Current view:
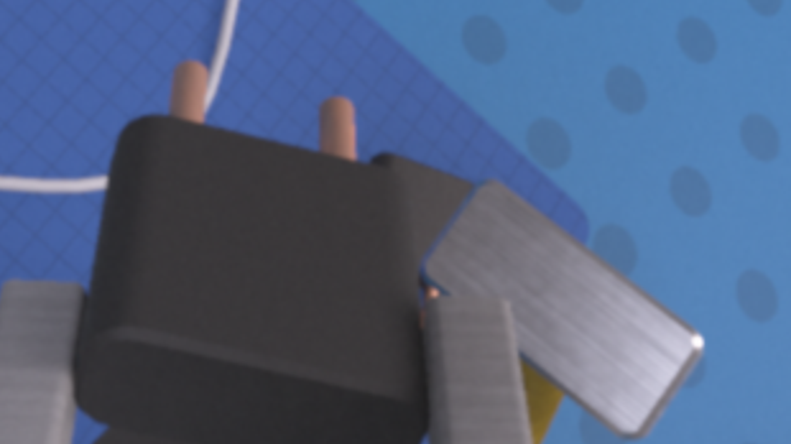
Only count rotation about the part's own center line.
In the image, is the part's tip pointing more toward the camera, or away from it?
Away
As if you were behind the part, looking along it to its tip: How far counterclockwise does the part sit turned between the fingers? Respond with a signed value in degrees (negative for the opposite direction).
-14.2
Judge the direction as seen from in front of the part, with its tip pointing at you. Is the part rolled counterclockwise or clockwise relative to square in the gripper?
Counterclockwise
